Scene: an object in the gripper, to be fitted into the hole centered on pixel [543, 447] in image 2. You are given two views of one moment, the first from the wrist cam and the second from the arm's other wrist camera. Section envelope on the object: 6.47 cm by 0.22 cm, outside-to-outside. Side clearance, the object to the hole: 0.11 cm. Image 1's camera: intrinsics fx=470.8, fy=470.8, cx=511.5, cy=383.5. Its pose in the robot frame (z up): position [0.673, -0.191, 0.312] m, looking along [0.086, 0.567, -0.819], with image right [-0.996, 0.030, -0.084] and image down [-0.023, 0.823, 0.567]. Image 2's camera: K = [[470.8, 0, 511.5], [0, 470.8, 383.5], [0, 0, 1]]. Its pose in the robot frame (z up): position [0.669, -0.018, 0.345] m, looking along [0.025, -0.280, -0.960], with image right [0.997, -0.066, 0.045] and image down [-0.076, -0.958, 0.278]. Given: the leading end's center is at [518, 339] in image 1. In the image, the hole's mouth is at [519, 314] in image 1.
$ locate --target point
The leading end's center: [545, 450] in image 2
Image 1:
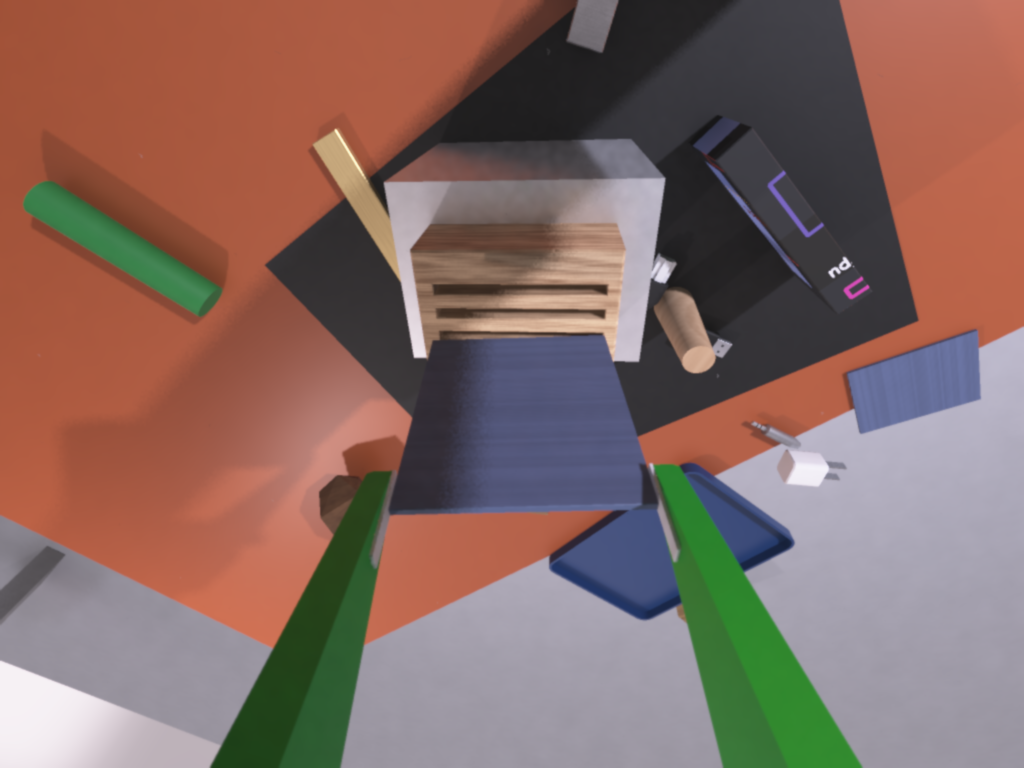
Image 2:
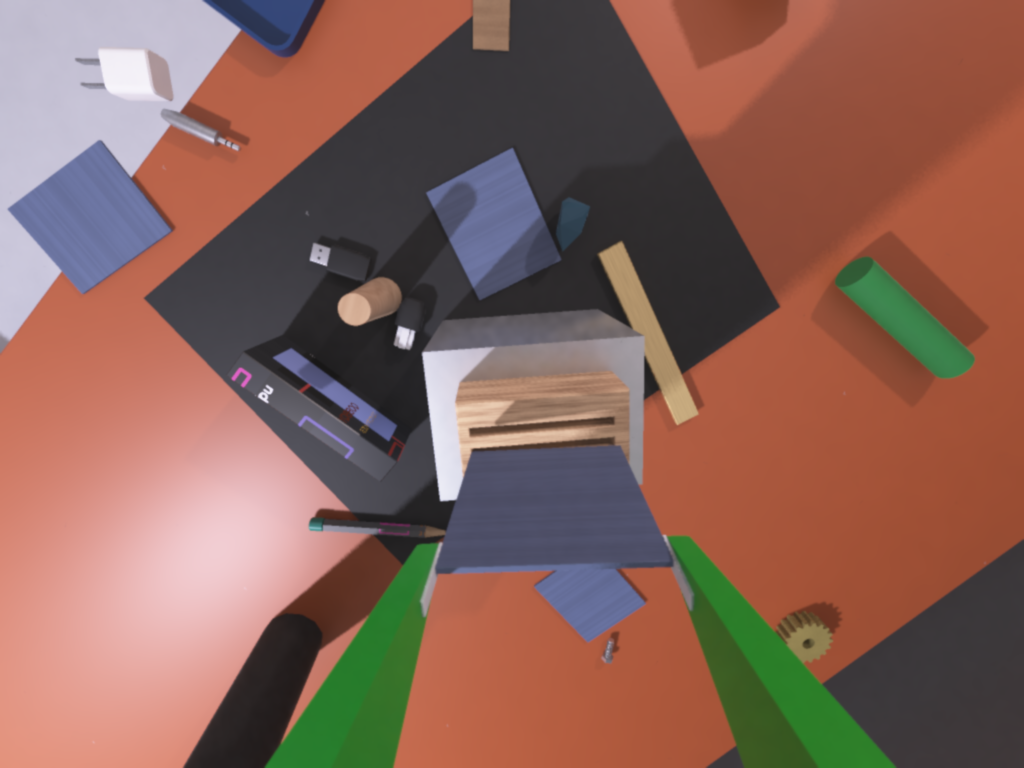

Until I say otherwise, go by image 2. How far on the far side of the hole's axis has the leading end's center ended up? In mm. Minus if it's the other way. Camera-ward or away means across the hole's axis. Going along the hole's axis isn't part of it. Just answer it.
-4

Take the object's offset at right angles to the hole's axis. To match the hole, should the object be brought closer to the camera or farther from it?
Farther

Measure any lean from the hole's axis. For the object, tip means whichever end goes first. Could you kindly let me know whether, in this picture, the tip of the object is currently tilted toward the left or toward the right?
The tip is tilted toward the right.

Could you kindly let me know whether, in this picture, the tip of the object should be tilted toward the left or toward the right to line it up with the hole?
The tip should be tilted toward the left.

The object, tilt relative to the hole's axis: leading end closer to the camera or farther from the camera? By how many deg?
farther, 2°

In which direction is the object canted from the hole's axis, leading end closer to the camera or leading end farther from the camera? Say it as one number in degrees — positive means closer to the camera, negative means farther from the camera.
-2
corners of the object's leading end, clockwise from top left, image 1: [434, 339], [602, 335], [602, 340], [435, 344]
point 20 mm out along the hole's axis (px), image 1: [515, 338]
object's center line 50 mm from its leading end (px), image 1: [520, 427]
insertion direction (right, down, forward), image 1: [0.08, -0.57, 0.82]
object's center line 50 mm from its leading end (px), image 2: [549, 510]
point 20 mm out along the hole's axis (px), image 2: [548, 466]
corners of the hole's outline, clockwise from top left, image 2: [471, 448], [614, 437], [614, 445], [472, 457]
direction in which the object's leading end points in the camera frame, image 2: [0.04, -0.26, 0.96]
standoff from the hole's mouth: 13 mm
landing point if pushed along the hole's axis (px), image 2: [542, 438]
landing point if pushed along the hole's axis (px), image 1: [520, 323]

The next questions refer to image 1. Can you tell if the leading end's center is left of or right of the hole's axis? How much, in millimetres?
right, 1 mm

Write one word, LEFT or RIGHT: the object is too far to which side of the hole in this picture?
RIGHT
